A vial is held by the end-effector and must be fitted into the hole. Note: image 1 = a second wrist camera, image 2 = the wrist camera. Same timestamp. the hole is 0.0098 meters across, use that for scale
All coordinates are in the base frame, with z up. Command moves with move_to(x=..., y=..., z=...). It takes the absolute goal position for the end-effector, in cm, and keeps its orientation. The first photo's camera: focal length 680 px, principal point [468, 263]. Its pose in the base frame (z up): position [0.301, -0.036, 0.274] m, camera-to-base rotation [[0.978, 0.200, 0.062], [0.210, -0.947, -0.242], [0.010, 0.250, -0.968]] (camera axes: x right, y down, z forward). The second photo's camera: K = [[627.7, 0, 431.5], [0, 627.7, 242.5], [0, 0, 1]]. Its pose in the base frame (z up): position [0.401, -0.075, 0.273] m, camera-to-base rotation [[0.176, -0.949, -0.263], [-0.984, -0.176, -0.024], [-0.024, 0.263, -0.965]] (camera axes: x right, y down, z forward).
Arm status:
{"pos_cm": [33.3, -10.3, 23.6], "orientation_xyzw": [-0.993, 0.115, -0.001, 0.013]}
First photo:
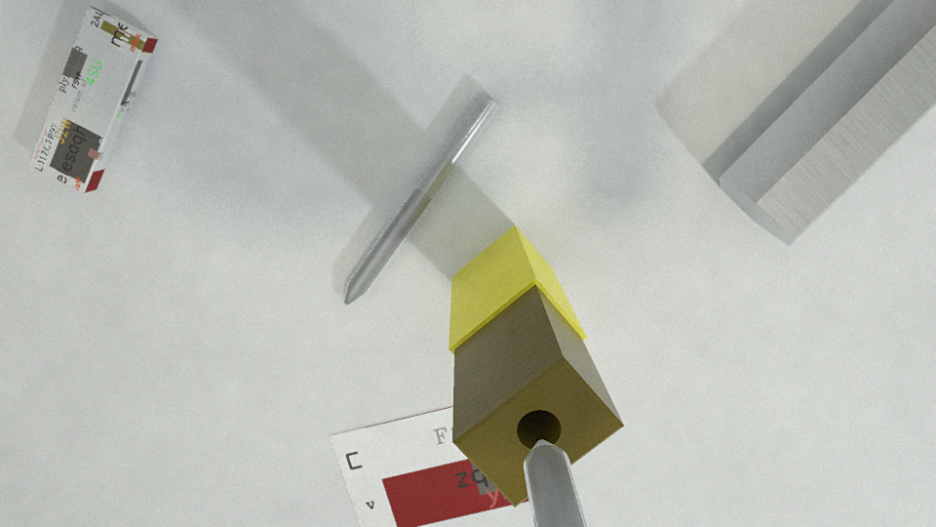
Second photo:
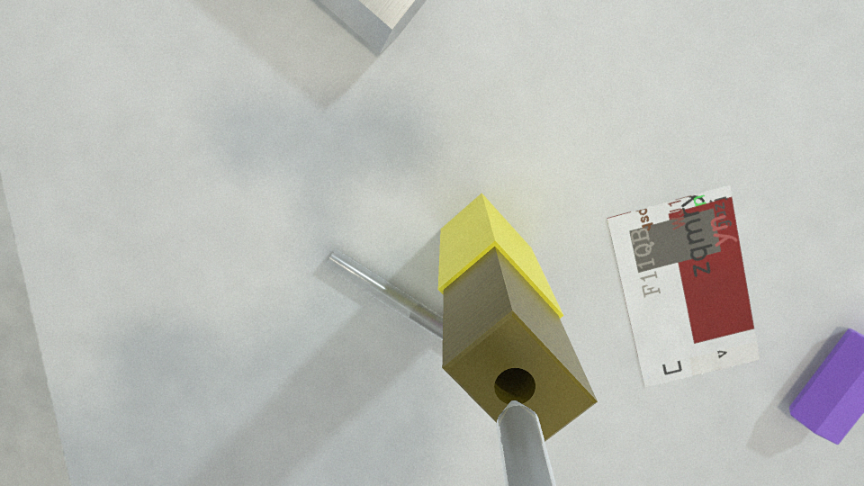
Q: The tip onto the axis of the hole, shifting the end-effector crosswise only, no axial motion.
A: move_to(x=33.4, y=-10.4, z=23.6)

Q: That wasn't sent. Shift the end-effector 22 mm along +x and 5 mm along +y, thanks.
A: move_to(x=35.5, y=-9.8, z=23.6)
